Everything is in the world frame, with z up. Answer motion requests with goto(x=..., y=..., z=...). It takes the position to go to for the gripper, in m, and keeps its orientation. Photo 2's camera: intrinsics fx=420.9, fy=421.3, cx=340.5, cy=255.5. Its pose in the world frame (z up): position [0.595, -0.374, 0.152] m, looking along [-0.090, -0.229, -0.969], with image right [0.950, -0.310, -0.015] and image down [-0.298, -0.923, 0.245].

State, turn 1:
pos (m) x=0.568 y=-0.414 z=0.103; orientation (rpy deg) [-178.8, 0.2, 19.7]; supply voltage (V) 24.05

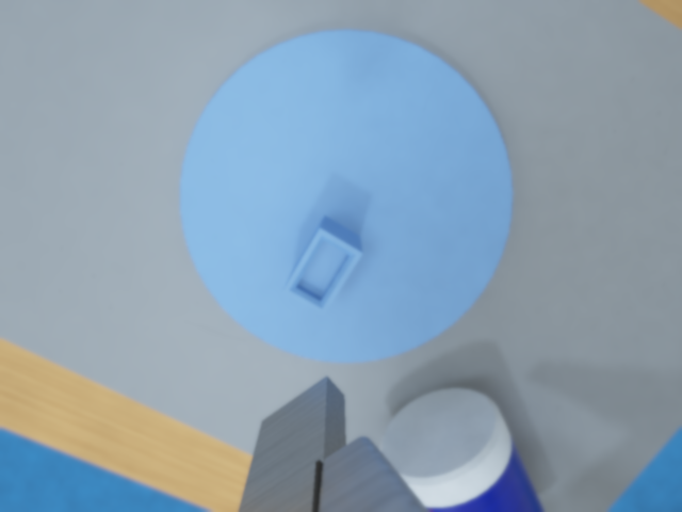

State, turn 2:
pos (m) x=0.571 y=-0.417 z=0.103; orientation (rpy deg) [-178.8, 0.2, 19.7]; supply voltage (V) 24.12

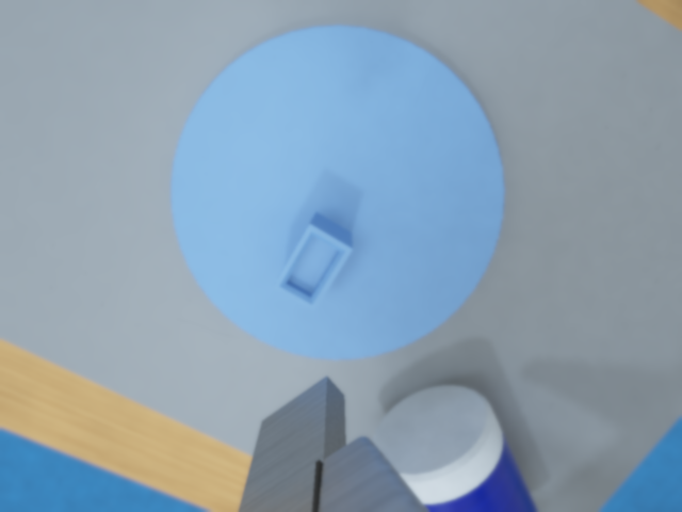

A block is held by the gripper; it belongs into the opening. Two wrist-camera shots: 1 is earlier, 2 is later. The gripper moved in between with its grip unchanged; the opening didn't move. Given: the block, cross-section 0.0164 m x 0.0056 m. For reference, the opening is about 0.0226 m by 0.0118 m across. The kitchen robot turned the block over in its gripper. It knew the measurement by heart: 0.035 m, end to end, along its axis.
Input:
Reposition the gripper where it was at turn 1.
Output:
goto(x=0.568, y=-0.414, z=0.103)
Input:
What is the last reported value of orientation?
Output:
[-178.8, 0.2, 19.7]
